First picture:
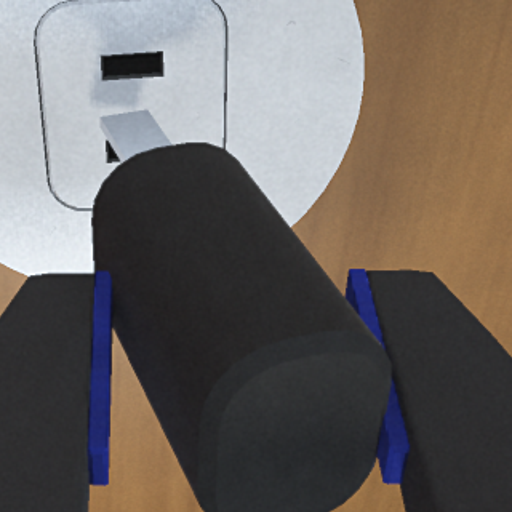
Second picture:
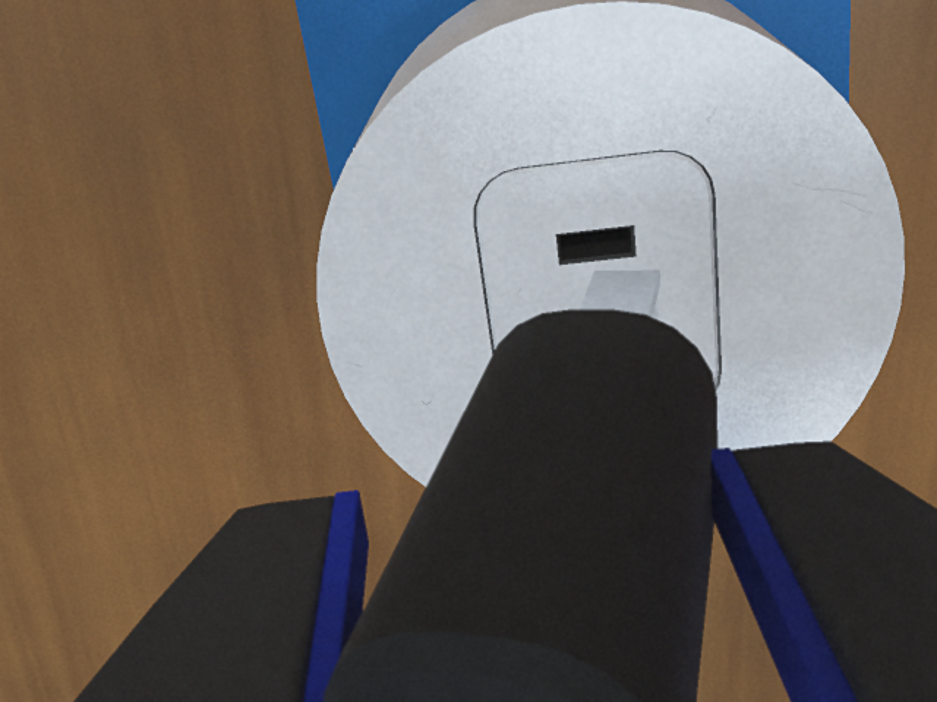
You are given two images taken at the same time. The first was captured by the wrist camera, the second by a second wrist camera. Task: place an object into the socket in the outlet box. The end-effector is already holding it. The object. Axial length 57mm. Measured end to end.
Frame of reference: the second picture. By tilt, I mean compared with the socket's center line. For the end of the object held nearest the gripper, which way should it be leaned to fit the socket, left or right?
right
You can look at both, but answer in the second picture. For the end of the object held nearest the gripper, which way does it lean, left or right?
left
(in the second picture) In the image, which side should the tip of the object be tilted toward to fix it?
Left
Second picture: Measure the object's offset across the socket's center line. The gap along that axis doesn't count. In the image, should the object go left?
Yes
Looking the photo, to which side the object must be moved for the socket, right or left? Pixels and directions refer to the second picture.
Left
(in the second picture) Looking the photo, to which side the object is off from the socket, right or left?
Right
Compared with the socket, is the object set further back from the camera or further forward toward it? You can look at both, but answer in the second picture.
Further forward
